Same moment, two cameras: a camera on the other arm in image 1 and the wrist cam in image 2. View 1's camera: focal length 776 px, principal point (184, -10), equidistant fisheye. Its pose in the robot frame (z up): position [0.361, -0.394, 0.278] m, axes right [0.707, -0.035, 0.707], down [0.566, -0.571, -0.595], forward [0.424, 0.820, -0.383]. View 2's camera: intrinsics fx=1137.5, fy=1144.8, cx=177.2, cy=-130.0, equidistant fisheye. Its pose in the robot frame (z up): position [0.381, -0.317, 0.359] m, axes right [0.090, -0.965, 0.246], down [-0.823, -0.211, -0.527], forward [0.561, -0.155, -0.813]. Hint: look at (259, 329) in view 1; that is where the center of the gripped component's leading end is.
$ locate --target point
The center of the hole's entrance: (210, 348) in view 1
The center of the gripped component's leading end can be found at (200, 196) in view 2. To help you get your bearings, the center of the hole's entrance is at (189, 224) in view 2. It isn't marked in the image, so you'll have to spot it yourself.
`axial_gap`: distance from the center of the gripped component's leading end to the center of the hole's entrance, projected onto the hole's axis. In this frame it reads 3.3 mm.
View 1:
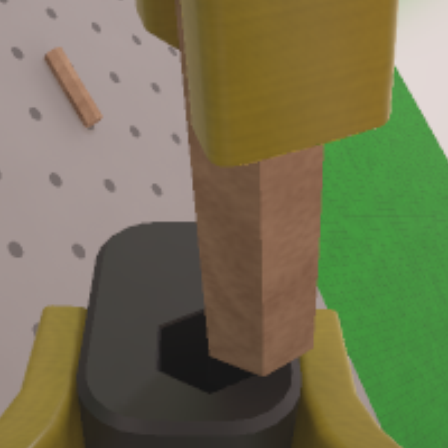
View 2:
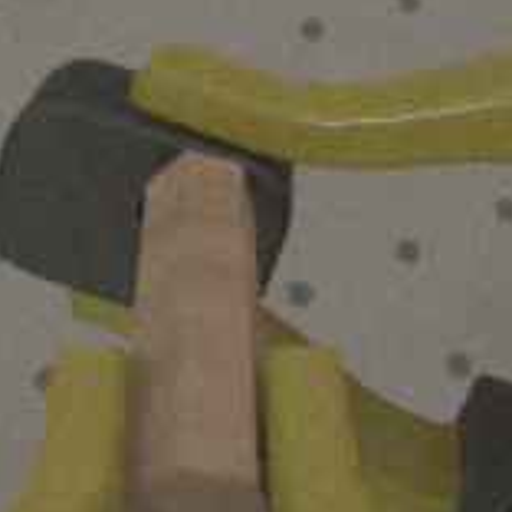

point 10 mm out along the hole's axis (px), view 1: (212, 287)
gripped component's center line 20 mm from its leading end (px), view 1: (256, 208)
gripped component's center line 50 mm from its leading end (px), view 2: (197, 494)
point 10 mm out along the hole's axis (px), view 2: (180, 260)
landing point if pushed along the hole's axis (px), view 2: (202, 186)
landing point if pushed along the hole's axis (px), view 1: (257, 348)
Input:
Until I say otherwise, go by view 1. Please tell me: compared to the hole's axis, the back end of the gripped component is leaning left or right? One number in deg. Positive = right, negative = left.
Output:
-4.1
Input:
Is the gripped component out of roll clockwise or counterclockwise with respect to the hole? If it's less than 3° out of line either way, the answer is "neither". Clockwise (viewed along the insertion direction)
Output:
neither
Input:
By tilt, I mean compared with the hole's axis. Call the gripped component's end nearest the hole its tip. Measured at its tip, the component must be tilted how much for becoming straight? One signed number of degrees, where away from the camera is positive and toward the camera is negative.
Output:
-7.4°
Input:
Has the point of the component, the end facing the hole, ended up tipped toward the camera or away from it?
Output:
Away from it
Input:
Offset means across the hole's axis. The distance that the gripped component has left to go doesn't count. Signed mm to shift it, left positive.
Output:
5.6 mm
